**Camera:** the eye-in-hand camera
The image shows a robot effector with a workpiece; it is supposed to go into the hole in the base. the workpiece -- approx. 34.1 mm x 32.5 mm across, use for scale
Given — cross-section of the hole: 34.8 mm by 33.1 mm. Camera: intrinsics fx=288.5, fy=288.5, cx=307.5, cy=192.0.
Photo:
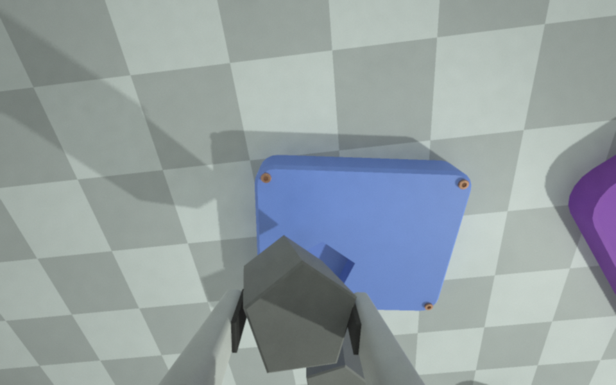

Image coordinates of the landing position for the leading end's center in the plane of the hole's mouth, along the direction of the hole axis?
x=286, y=249
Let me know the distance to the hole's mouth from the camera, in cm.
15.4 cm
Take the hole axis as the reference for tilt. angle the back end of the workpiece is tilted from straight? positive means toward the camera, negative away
+22°
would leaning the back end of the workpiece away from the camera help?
yes
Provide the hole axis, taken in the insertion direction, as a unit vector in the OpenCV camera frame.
[-0.01, -0.42, 0.91]
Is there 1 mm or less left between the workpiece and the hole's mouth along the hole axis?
No
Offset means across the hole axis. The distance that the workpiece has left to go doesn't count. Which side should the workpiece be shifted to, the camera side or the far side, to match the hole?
The far side, 13.3 mm.
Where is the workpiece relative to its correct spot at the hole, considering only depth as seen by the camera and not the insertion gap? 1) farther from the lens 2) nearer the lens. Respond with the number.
2
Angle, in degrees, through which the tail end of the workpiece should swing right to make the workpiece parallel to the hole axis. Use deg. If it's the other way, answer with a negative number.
-12
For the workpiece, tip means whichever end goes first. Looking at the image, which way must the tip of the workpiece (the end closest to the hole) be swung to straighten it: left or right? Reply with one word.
right
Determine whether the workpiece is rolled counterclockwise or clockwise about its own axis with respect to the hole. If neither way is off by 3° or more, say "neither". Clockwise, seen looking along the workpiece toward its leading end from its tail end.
neither
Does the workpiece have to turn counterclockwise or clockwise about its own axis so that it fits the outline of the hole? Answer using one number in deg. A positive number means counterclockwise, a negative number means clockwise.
0
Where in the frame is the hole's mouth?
x=320, y=271
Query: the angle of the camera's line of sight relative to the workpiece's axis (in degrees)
20°
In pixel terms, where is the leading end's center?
x=283, y=275
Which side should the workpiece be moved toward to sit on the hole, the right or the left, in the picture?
right
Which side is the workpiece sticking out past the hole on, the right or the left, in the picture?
left
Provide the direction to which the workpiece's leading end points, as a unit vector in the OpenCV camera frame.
[-0.21, -0.04, 0.98]
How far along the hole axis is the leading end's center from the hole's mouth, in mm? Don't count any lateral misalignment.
18.8 mm
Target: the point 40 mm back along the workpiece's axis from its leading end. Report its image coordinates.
x=301, y=317
